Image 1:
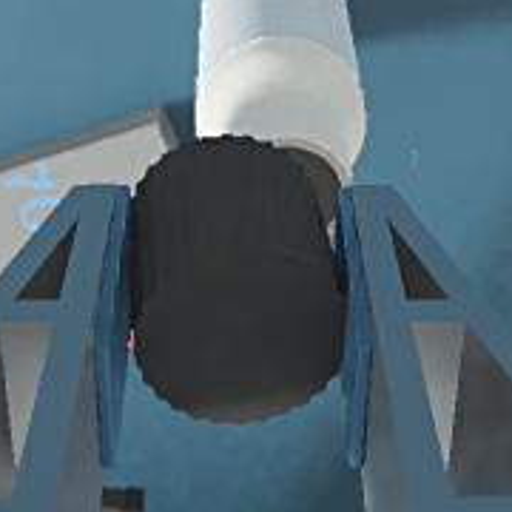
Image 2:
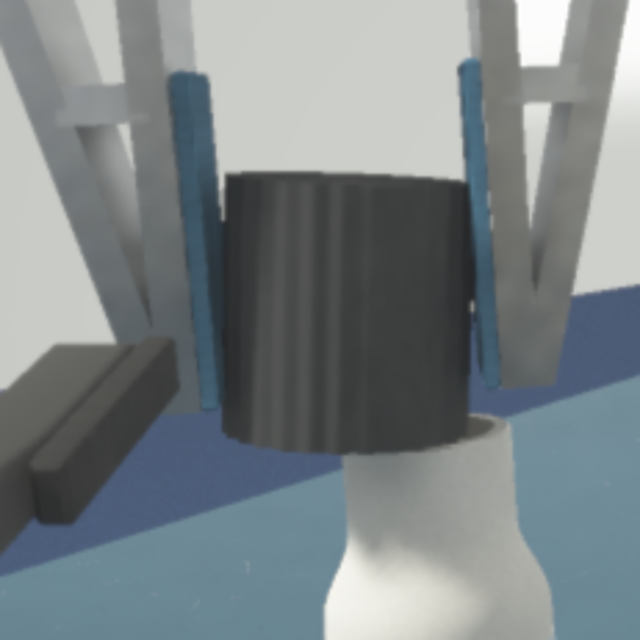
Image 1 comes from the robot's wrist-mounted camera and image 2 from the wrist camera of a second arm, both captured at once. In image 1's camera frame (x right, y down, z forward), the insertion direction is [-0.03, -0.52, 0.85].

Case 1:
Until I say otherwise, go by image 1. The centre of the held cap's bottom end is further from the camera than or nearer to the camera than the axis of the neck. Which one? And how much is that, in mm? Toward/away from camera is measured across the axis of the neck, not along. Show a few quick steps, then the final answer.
Image 1: leading end at (223, 217), neck at (285, 195)
Image 2: leading end at (346, 428), neck at (426, 429)
Let g be the gap along the axis, d the offset away from image 1's camera, and s the offset to the right in image 1
s ≈ -7.8 mm
In image 1 it looks 2.2 mm out along the axis: 0.52 g + 0.85 d + 0.04 s = 2.2
In image 2 it looks 0.8 mm out along the axis: 0.98 g - 0.21 d + 0.01 s = 0.8
Solving: g = 1.4 mm, d = 2.1 mm
Answer: 2.1 mm further
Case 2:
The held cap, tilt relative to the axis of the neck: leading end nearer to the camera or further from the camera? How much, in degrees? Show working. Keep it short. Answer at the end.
If it were straight, the held cap would be seen about 32° from end-on
It's seen about 33° from end-on
Its back end leans 33 - 32 = 1° further from the camera, so its leading end points nearer to the camera
Answer: 1° nearer
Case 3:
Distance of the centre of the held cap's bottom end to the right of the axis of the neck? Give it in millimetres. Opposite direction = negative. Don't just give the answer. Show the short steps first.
Leading end at (223, 217), neck at (285, 195)
Gap along the axis ≈ 1.3 mm
Pushed straight on, it lands at (223, 212)
Its miss has a component of 62.6 px to the left
Scale that way ≈ 8.07 px/mm
Offset = 62.6 / 8.07 = 7.8 mm
Answer: -7.8
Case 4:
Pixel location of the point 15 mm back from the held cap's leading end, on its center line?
(235, 288)
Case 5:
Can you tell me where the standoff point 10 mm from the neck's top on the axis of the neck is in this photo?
(288, 240)
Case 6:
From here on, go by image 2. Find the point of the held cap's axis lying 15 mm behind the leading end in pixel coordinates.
(349, 277)
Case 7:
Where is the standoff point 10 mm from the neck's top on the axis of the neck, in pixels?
(419, 332)
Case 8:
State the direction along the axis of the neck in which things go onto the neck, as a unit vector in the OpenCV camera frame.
[0.05, 0.99, 0.15]
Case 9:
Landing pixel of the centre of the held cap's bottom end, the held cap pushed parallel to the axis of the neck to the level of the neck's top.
(347, 441)
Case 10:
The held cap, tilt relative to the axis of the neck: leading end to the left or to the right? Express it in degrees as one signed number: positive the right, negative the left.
-6
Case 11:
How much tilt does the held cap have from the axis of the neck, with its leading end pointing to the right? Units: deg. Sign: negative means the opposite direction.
-6
